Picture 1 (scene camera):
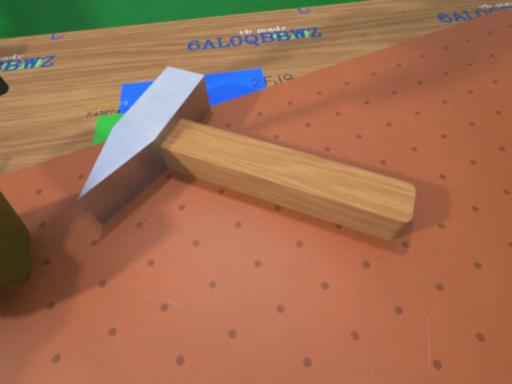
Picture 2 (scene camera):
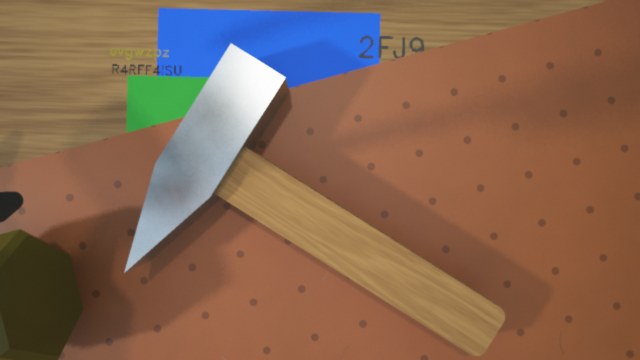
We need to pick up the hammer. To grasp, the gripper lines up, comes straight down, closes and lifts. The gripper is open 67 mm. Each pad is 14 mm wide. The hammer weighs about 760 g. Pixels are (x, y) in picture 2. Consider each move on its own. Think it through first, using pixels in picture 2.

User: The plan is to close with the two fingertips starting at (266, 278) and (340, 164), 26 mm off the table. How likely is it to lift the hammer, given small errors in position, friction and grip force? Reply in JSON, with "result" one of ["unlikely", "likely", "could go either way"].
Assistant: Way in: clear.
Between the pads: nothing. They close 3 mm short of it.
Answer: {"result": "unlikely"}

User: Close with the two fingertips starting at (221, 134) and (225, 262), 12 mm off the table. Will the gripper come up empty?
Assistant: Way in: a finger hits the hammer at (223, 122).
Answer: Yes.
